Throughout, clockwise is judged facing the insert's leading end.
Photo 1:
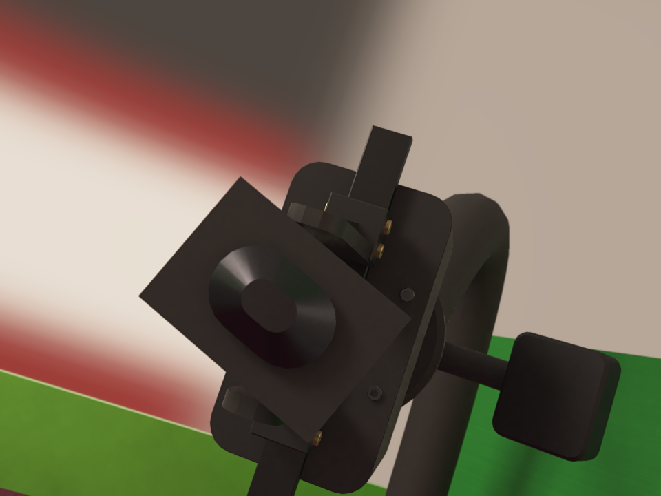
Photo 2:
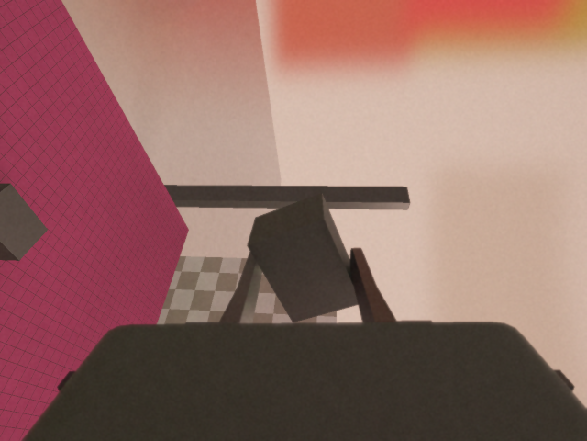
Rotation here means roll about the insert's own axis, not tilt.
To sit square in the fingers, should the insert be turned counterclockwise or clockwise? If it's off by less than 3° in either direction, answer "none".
Counterclockwise
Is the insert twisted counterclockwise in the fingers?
No
